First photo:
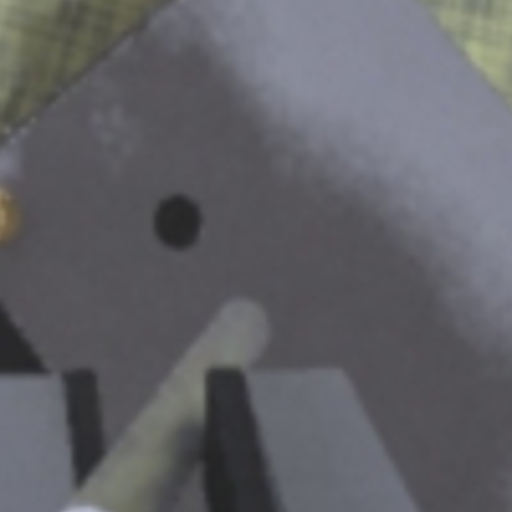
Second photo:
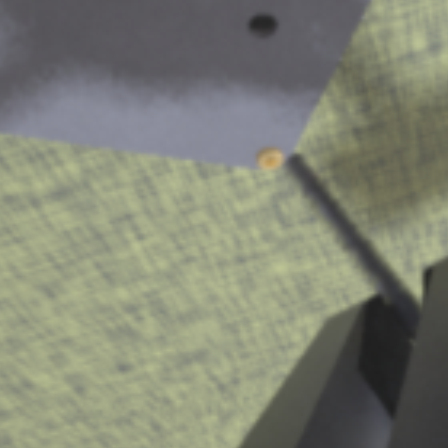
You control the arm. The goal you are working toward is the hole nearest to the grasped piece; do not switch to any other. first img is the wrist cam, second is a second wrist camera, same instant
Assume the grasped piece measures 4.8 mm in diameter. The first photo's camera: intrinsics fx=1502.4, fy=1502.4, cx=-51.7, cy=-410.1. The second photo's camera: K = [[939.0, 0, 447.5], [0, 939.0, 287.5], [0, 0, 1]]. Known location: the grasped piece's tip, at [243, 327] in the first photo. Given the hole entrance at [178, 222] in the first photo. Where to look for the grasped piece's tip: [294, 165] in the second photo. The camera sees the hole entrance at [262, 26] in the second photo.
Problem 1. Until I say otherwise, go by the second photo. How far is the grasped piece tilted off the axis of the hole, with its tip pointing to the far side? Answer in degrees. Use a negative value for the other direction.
7.0
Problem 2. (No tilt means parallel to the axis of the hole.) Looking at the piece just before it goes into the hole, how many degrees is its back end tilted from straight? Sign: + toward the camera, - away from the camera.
+7.0°
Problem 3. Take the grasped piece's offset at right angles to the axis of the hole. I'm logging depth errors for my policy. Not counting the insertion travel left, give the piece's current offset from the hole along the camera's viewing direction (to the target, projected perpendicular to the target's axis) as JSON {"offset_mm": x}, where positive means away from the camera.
{"offset_mm": -5}
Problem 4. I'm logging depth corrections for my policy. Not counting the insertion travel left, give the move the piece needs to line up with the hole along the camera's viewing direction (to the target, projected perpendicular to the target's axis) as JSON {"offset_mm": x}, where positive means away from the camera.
{"offset_mm": 5}
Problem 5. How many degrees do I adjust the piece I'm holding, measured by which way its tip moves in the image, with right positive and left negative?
15.6°
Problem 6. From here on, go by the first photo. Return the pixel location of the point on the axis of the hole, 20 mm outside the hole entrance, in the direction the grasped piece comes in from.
[204, 240]
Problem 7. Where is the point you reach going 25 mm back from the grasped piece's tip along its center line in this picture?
[205, 384]
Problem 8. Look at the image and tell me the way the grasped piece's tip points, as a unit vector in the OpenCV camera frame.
[0.30, 0.27, 0.92]
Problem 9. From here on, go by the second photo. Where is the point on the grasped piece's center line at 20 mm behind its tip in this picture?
[345, 230]
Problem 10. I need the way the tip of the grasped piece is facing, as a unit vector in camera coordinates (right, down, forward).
[-0.53, -0.62, 0.58]
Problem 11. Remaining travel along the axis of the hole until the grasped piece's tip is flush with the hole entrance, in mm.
44 mm
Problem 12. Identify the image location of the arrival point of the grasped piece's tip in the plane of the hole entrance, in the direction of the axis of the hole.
[251, 9]
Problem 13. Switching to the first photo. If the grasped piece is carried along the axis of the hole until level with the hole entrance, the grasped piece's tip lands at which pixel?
[178, 267]
